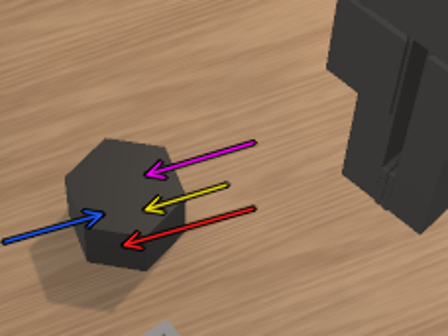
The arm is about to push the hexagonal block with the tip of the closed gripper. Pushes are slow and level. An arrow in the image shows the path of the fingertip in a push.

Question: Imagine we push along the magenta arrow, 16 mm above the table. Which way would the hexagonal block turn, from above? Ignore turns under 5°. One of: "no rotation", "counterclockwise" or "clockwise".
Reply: counterclockwise
